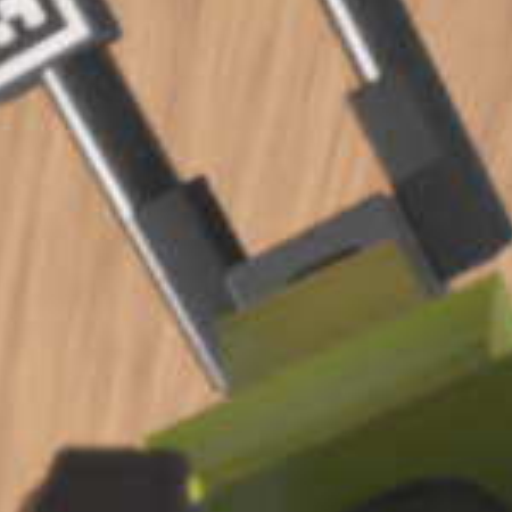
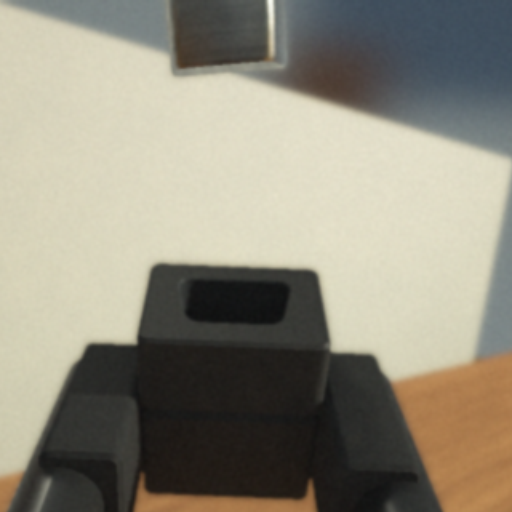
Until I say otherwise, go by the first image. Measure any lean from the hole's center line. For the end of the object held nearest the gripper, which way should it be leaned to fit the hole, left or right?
left

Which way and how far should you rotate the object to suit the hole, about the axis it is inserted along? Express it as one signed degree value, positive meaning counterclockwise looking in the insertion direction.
+3°

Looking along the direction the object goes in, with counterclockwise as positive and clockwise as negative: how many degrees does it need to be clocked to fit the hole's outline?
3°

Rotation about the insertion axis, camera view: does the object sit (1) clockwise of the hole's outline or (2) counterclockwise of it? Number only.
1

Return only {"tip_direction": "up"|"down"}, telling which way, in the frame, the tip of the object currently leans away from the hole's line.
{"tip_direction": "up"}

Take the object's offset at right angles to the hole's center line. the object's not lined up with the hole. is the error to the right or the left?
to the right

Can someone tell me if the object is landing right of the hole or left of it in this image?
It's landing right of it.
